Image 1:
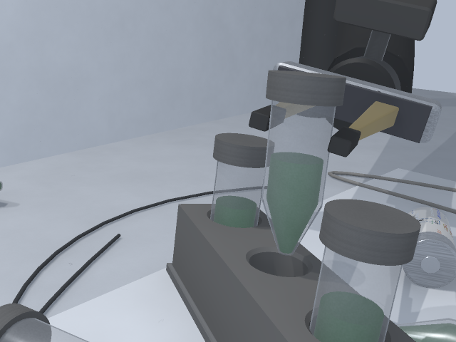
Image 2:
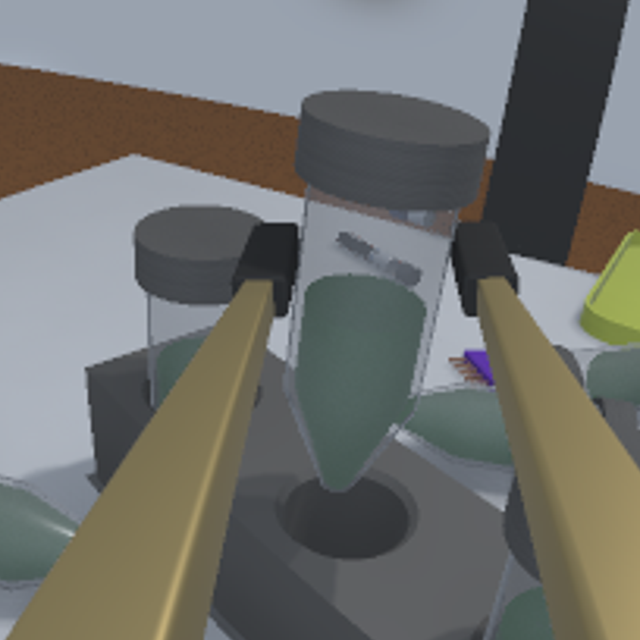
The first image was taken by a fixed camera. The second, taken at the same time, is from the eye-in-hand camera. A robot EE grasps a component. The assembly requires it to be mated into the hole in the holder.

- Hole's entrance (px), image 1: (279,261)
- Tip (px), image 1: (285,252)
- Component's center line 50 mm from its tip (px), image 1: (297,151)
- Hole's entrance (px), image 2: (347,508)
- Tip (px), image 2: (336,482)
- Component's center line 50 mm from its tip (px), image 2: (368,288)
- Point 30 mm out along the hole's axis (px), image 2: (359,403)
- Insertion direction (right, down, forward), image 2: [-0.11, 0.90, 0.42]
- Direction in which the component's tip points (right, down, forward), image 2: [-0.15, 0.90, 0.41]
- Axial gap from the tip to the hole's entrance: 6.2 mm
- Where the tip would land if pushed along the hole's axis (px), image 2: (334,502)
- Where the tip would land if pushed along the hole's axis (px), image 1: (283,263)
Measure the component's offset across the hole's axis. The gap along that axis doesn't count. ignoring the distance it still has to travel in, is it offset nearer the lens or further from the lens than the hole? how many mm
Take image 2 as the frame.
further from the lens, 1.6 mm
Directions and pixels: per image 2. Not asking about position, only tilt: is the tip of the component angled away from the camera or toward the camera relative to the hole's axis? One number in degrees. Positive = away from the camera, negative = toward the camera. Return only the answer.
0
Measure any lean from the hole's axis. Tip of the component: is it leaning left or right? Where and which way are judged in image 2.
Left.
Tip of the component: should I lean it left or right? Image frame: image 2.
Right.
